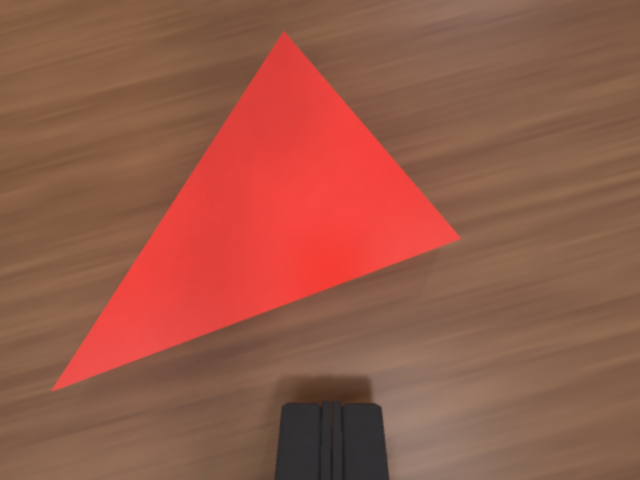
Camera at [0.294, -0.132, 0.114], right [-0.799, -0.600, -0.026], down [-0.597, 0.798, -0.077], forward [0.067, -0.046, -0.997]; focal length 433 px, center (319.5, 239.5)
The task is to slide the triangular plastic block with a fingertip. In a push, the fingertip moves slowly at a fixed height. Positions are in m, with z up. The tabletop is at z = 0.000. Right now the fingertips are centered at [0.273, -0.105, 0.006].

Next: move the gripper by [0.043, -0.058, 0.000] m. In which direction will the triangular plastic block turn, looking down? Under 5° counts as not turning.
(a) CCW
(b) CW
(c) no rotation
a

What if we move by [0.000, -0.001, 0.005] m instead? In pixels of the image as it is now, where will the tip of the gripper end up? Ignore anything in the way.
[333, 418]

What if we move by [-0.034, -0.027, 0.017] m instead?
[551, 437]

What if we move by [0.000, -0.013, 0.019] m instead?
[368, 390]
